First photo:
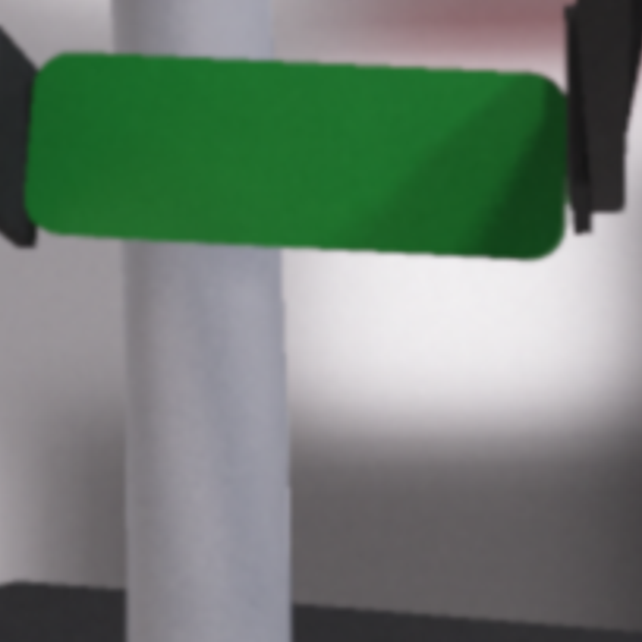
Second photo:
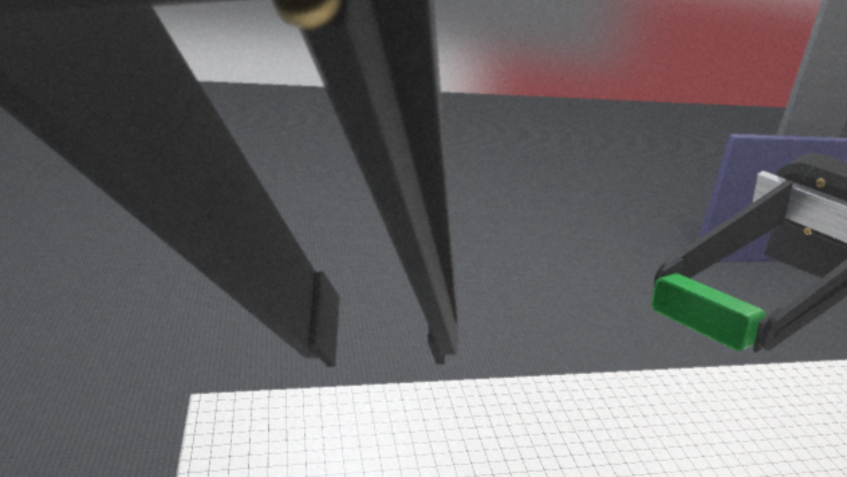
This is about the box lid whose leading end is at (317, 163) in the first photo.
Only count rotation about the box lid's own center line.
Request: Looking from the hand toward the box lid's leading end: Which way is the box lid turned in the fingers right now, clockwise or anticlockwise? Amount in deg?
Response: Clockwise, 5°
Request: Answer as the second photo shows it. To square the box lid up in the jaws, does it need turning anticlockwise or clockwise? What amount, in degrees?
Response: Clockwise, 5°
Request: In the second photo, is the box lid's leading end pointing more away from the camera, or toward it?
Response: Toward
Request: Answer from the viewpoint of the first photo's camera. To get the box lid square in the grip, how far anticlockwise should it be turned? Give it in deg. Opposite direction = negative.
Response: 5
